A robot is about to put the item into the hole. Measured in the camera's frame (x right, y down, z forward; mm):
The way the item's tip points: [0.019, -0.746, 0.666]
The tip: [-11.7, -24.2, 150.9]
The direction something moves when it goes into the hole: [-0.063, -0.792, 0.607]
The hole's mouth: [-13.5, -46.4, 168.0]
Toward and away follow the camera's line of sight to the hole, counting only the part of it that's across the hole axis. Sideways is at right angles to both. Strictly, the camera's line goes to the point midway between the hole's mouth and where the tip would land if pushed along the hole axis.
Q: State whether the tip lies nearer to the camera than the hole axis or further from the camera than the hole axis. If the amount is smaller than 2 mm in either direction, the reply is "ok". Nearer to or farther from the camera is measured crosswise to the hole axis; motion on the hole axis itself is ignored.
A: ok

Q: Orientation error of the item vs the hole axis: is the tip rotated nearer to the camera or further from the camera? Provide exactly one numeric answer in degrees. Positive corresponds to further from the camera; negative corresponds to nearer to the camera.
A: 4

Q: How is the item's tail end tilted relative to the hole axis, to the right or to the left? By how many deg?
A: left, 5 deg
